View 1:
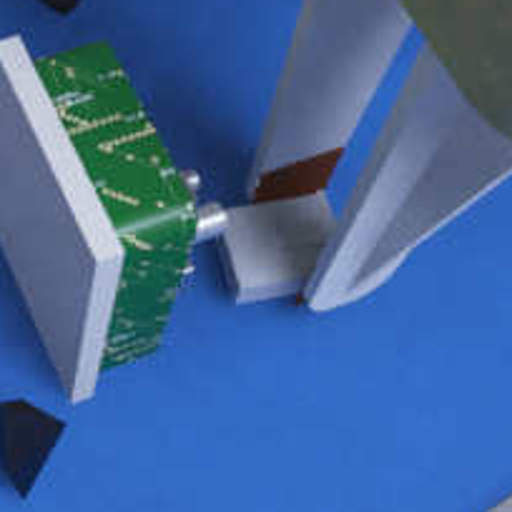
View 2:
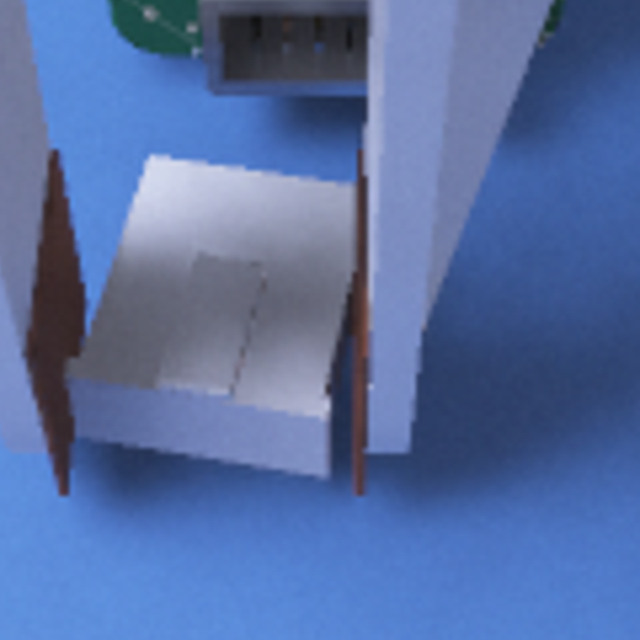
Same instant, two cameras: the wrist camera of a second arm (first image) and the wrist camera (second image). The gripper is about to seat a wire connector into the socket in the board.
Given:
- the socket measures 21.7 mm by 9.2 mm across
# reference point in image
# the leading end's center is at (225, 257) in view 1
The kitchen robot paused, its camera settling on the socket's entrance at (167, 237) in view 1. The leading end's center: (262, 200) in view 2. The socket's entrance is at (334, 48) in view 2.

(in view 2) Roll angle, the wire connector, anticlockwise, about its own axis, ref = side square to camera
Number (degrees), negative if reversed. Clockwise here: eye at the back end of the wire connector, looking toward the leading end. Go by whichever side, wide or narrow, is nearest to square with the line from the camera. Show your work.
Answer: Across its leading end, its midline runs from (153, 184) to (372, 216)
Square to the camera, that would run from (154, 168) to (369, 232)
So it's rolled about 12° anticlockwise
So: 12

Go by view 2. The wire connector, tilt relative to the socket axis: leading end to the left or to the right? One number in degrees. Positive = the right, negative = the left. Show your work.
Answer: Leading end at (262, 200)
20 mm back along its center line: (213, 368)
If it were straight, that would be at (257, 375)
The difference has a component of 44.0 px to the left
At about 11.48 px/mm, that's 44.0 / 11.48 = 3.8 mm
Its back end leans asin(3.8 / 20) = 11° that way, so its leading end points to the right
So: 11

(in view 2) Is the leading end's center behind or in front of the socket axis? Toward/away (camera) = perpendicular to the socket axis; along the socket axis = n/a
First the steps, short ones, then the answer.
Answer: View 2: leading end at (262, 200), socket at (334, 48)
View 1: leading end at (225, 257), socket at (167, 237)
Let g be the gap along the axis, d the offset away from view 2's camera, and s the offset to the right in view 2
s ≈ -6.7 mm
In view 2 it looks 14.0 mm out along the axis: 0.7 g + 0.72 d + 0.02 s = 14.0
In view 1 it looks 11.3 mm out along the axis: 0.95 g - 0.28 d - 0.13 s = 11.3
Solving: g = 13.0 mm, d = 7.0 mm
So: behind
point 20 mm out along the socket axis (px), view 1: (245, 210)
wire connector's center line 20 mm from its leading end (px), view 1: (307, 243)
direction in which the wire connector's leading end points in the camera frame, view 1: [-0.99, 0.16, -0.05]
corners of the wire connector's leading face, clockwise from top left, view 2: (150, 153), (373, 185), (371, 246), (157, 214)
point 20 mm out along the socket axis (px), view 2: (335, 209)
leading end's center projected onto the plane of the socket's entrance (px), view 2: (264, 99)
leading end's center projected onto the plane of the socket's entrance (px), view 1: (175, 274)
